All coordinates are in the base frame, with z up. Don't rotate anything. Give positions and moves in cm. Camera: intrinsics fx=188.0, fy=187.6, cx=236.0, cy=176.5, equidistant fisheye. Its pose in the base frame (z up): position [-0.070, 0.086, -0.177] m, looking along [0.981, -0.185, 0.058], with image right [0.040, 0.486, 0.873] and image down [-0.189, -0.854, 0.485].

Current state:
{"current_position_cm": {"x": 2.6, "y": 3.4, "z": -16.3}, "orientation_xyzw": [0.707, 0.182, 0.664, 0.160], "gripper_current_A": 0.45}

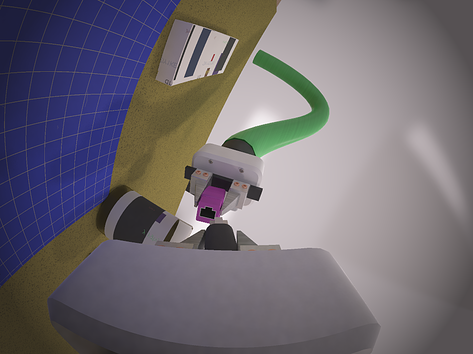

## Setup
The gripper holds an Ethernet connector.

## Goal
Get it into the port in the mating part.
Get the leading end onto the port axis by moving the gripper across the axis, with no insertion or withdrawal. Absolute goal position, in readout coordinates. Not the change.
{"x": 2.6, "y": 2.5, "z": -17.1}
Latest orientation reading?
[0.707, 0.182, 0.664, 0.160]
